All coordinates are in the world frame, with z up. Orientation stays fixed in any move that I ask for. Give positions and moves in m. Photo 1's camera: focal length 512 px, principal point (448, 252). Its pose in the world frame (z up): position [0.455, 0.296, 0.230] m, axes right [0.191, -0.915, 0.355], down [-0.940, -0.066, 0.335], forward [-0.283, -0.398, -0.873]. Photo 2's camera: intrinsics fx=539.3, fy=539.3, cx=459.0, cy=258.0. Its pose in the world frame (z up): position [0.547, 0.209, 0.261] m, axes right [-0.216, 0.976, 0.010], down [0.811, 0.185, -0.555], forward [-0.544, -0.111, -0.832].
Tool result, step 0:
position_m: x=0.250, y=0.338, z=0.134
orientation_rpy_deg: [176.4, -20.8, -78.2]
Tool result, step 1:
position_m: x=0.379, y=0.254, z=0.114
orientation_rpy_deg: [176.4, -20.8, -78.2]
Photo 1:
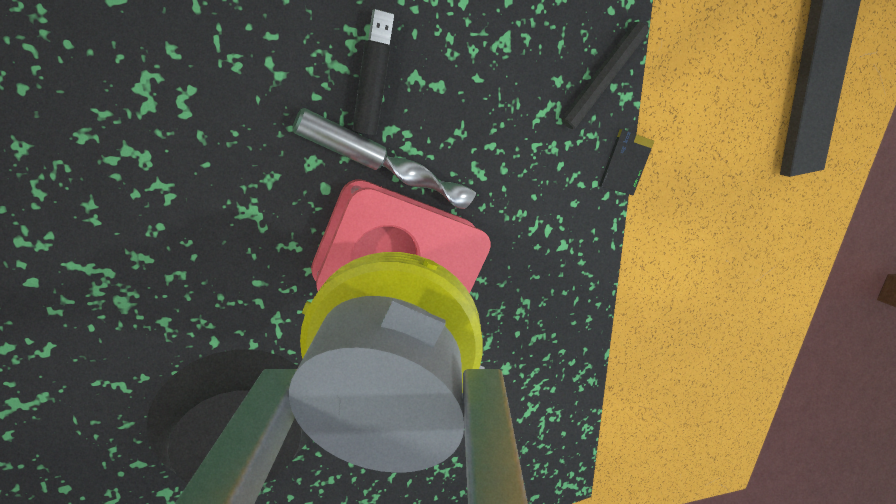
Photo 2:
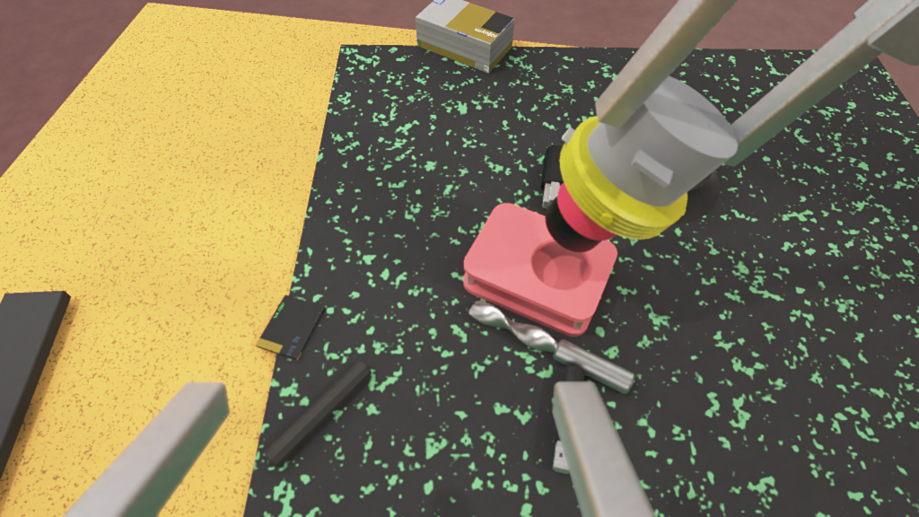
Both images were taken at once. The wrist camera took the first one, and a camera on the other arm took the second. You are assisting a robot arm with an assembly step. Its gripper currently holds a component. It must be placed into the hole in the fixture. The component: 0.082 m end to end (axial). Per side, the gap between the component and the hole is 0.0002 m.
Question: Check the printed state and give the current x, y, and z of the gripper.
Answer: x=0.379, y=0.254, z=0.114
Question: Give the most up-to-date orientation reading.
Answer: [176.4, -20.8, -78.2]
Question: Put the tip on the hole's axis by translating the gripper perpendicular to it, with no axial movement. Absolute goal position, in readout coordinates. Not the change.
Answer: x=0.382, y=0.255, z=0.114
